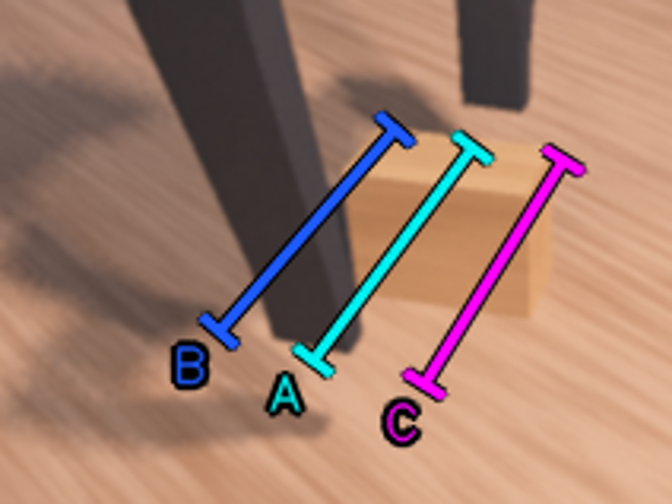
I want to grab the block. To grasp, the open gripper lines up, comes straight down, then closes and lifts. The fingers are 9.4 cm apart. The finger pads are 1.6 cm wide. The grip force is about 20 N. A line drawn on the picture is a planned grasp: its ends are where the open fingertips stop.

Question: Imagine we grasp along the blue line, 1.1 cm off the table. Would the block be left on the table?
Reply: Yes
